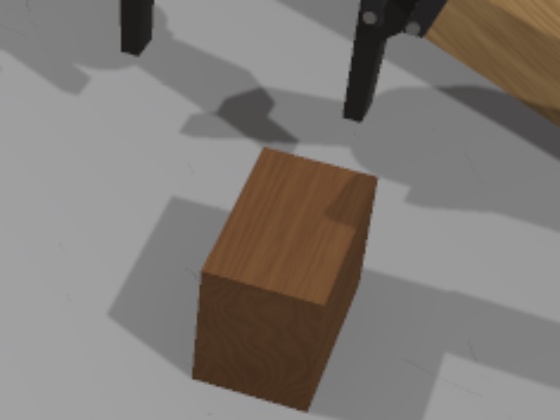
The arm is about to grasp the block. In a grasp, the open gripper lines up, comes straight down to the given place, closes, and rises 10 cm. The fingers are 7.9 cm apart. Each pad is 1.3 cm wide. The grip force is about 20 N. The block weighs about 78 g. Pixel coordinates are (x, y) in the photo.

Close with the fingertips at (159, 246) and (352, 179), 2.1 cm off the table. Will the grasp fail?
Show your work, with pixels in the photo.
Way in: clear.
The fingers overlap it by 2.9 cm from their tips.
They meet a corner or a slope.
That's too steep for friction to hold.
Answer: Yes.
